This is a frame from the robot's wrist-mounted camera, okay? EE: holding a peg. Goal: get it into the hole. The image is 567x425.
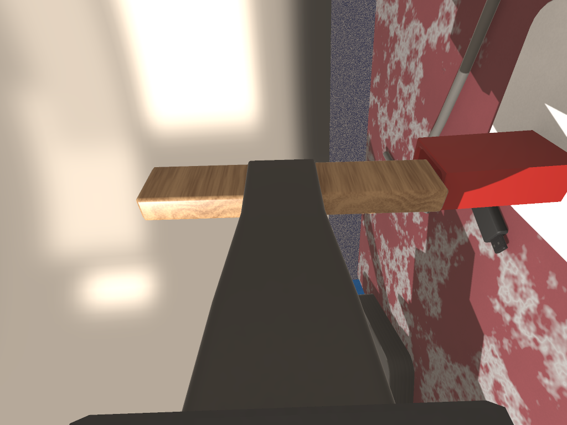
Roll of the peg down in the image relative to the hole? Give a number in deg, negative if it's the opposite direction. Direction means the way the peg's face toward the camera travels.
1
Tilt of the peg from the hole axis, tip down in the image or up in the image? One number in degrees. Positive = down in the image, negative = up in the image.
2
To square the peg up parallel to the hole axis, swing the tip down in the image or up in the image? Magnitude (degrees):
2° up
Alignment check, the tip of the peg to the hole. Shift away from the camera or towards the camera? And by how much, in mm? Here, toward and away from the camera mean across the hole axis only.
7.2 mm away
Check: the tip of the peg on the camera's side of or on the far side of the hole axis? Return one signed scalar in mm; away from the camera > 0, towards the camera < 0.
-7.2
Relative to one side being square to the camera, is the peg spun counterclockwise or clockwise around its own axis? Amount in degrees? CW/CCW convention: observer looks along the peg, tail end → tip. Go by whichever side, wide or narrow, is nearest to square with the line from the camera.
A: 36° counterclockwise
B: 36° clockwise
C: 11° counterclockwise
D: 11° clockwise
B
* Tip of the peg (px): (434, 184)
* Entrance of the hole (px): (426, 172)
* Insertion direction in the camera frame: [1.00, -0.07, 0.02]
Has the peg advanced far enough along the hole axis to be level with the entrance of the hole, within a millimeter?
Yes
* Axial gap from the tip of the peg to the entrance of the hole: 0.5 mm
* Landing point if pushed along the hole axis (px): (436, 184)
